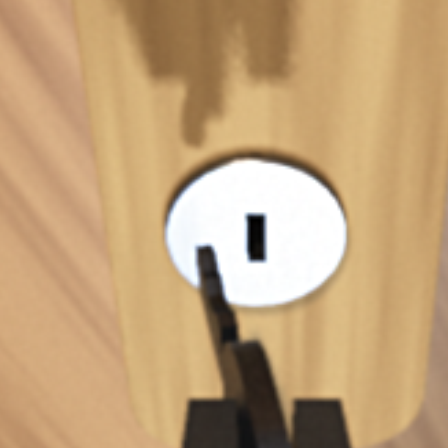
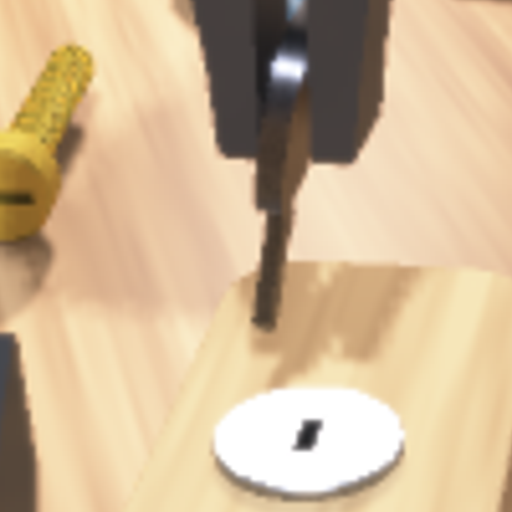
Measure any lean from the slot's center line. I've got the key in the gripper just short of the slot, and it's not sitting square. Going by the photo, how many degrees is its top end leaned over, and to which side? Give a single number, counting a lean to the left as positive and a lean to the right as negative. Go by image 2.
-9°

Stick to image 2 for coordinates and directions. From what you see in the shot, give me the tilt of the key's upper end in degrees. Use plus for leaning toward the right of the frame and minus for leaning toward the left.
9°

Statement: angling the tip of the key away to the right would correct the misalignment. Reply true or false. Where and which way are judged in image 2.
true

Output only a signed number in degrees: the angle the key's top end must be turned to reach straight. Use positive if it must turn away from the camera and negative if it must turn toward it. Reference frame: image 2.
7

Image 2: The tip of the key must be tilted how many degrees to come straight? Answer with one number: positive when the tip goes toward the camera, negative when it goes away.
+7°

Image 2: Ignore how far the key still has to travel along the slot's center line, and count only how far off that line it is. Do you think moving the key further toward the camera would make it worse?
No

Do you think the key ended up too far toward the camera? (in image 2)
No

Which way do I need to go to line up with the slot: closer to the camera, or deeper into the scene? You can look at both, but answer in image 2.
Closer to the camera.

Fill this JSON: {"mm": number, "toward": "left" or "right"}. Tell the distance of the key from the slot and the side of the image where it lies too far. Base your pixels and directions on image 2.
{"mm": 4.6, "toward": "left"}
